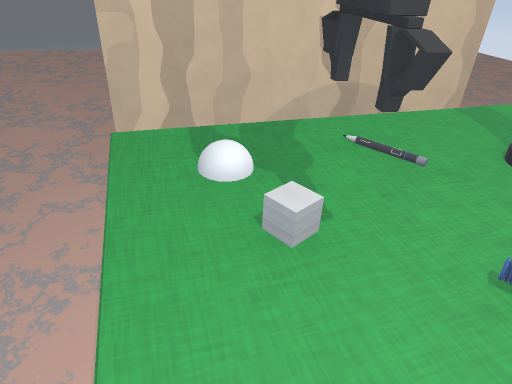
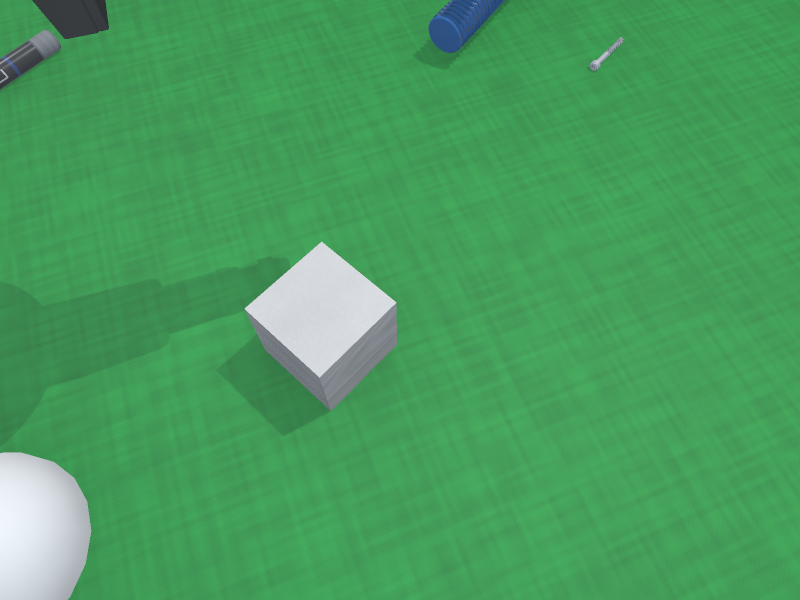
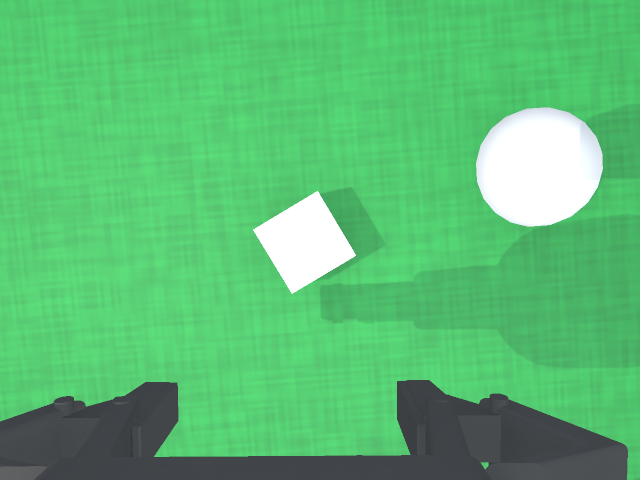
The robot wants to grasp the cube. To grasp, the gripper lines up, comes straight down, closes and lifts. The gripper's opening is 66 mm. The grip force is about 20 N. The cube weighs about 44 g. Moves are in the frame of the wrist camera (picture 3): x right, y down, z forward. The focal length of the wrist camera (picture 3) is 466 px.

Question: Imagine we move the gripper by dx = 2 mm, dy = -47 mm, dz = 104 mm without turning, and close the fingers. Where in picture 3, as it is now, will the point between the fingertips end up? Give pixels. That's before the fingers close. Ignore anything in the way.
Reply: (305, 242)

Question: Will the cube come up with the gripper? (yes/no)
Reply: yes

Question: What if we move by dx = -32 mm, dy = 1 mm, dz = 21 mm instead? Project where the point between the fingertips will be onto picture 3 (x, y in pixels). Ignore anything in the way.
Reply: (199, 381)

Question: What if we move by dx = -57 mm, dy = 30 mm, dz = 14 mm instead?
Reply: (120, 477)
